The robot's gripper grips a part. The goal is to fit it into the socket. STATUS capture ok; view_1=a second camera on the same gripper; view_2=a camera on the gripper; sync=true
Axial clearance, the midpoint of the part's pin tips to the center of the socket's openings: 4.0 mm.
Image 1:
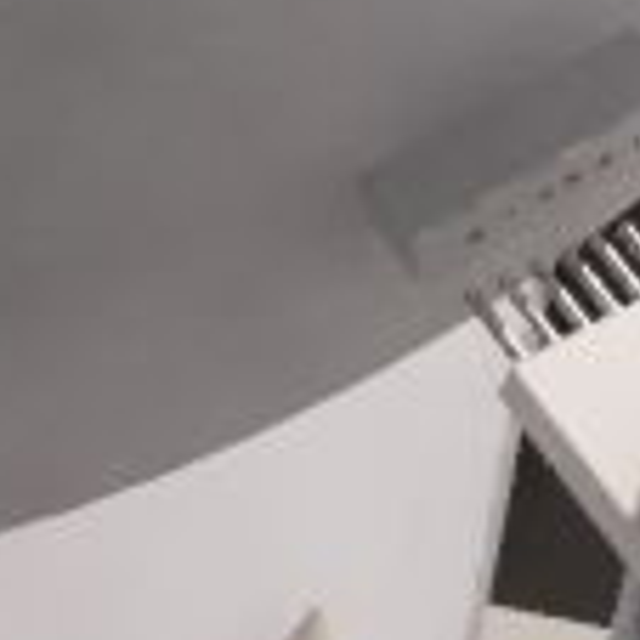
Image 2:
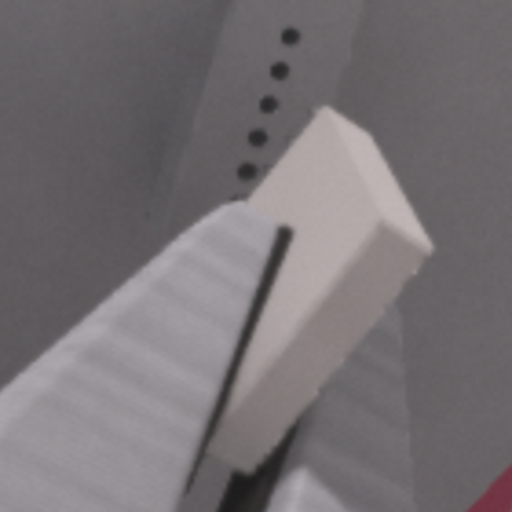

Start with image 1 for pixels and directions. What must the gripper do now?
Swing the part's tail end 2.1° farther from the camera, pivoting on its leading end. Roll it 20.9° counterclockwise, as seen from its tail end. Shift the part 3.2 mm right and 0.9 mm farther from the camera. Then slide it straight in.
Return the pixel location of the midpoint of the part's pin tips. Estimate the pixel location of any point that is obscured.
[549, 257]
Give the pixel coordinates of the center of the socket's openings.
[557, 189]
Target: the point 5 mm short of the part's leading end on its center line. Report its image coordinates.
[594, 313]
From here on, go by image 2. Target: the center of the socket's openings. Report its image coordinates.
[263, 122]
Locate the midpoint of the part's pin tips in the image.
[256, 185]
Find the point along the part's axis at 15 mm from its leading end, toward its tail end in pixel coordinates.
[285, 264]
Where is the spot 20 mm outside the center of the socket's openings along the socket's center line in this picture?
[316, 226]
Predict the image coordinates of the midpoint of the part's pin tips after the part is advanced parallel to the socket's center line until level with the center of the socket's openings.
[248, 165]
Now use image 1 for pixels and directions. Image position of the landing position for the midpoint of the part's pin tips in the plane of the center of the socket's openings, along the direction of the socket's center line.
[515, 212]
